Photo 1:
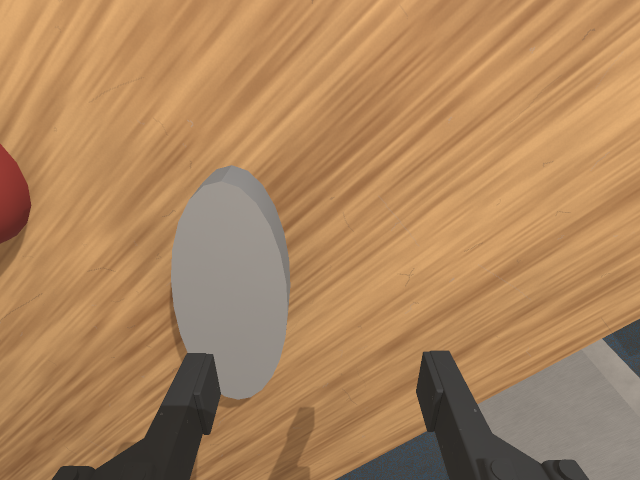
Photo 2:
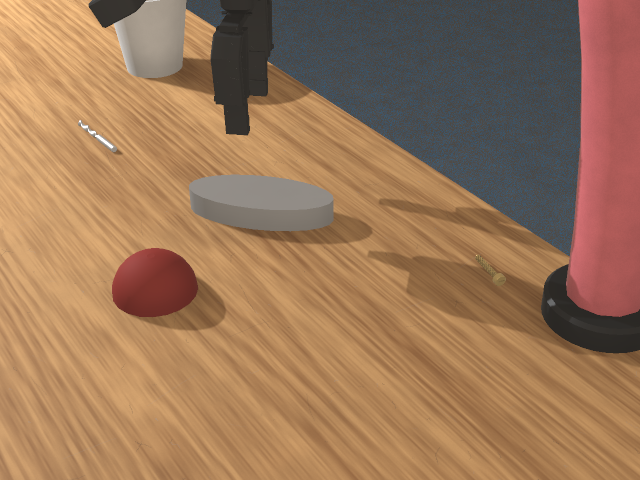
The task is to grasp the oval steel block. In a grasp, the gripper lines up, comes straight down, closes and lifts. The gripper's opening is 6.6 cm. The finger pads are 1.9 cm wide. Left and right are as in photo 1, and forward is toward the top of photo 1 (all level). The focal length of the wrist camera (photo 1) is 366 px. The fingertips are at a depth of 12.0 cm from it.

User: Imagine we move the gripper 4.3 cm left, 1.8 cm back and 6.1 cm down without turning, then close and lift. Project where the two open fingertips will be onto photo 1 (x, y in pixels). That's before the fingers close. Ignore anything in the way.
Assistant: (164, 301) and (297, 299)

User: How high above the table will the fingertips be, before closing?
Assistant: 1.4 cm

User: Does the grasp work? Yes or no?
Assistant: Yes

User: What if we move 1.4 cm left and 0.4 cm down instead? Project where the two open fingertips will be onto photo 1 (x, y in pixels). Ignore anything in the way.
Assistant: (178, 364) and (374, 362)

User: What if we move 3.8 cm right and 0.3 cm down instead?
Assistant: (333, 366) and (529, 364)
